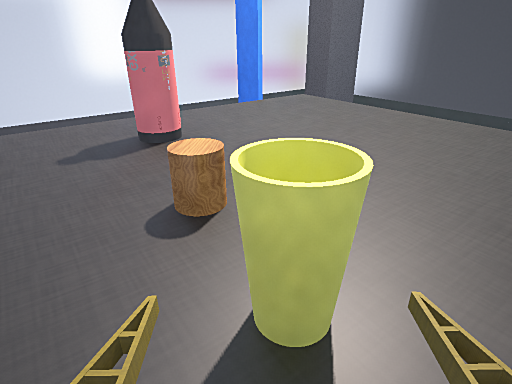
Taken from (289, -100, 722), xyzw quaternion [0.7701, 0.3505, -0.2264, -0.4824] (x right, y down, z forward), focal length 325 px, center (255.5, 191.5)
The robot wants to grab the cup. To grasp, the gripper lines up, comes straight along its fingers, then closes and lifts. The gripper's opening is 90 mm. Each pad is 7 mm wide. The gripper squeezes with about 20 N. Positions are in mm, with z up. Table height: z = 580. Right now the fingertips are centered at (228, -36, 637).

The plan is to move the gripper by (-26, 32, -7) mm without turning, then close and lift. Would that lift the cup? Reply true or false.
true

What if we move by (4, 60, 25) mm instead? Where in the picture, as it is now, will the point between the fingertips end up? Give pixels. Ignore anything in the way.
(392, 191)

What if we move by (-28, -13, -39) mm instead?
(215, 347)
